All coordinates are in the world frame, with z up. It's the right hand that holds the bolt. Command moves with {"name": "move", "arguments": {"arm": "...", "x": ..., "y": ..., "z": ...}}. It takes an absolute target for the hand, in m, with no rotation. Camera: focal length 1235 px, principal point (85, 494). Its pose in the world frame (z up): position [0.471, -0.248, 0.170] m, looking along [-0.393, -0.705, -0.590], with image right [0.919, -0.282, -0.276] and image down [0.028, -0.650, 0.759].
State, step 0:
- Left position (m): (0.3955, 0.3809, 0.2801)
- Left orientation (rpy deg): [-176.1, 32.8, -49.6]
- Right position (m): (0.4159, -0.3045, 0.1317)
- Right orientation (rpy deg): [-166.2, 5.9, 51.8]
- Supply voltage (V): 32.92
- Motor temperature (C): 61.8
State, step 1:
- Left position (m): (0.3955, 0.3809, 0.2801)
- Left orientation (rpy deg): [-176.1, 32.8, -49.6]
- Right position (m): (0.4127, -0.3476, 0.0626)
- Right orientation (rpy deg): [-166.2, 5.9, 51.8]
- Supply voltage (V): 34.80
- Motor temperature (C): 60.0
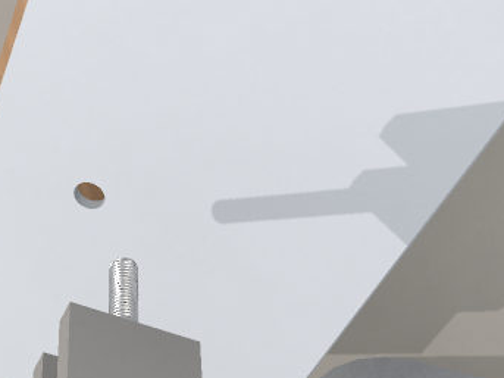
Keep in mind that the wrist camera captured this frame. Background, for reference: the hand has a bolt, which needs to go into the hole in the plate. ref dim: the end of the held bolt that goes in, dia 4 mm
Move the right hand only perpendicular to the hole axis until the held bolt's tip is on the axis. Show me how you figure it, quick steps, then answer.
Now at (0.4127, -0.3476, 0.0626)
Move by (-0.0063, 0.0052, 0.0000)
x: 0.4127 - 0.0063 = 0.4064
y: -0.3476 + 0.0052 = -0.3424
z: 0.0626 + 0.0000 = 0.0626
So: {"name": "move", "arguments": {"arm": "right", "x": 0.4064, "y": -0.3424, "z": 0.0626}}
